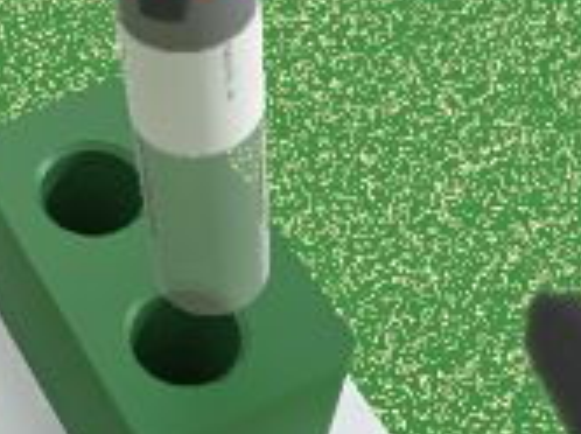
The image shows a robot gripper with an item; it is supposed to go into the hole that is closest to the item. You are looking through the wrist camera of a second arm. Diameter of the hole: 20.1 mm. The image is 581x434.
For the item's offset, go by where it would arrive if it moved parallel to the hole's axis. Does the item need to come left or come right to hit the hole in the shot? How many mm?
Left, 3.0 mm
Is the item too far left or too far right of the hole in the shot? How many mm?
Right, 3.0 mm
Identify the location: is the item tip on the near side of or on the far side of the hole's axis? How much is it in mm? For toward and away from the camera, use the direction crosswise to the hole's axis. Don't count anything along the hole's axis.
Far side, 2.0 mm
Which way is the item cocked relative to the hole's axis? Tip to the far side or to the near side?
Far side
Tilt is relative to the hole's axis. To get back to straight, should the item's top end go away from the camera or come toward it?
Away
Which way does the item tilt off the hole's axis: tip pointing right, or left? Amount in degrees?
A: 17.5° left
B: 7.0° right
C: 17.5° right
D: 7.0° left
B
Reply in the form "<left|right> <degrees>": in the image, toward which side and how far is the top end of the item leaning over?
left 7.0
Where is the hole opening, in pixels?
x=186, y=333
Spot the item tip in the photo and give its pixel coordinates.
x=211, y=269
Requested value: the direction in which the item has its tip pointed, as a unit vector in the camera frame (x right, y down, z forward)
[0.10, 0.53, 0.84]
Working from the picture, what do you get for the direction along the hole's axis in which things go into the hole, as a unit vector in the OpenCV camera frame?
[-0.02, 0.54, 0.84]
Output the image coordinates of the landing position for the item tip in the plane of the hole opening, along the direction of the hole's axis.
x=203, y=326
